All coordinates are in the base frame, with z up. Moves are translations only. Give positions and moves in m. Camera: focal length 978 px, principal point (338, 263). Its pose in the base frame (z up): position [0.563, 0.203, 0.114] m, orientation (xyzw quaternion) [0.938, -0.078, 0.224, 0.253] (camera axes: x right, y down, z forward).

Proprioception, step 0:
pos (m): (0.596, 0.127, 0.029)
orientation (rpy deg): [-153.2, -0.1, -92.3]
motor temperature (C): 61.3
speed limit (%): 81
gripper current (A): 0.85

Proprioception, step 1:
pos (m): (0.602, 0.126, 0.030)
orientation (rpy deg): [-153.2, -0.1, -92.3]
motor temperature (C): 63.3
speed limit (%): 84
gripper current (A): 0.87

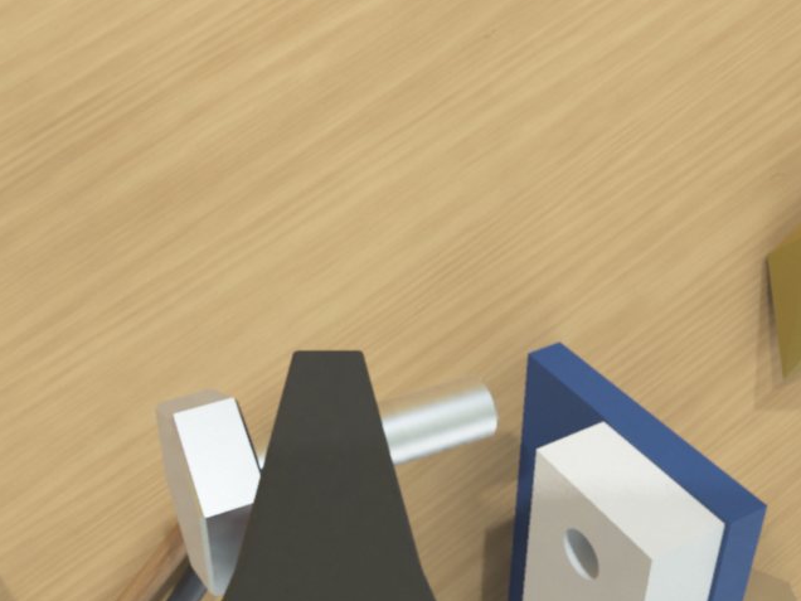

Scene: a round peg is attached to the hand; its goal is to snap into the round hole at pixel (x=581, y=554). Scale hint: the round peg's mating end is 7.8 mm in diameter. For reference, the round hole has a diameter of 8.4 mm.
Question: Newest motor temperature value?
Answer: 63.3 C

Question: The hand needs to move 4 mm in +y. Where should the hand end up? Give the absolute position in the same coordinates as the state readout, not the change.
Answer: (0.602, 0.130, 0.030)

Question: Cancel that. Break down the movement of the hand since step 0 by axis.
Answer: (0.006, -0.001, 0.001)

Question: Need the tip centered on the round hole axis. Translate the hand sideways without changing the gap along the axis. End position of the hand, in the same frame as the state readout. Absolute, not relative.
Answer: (0.602, 0.086, 0.027)
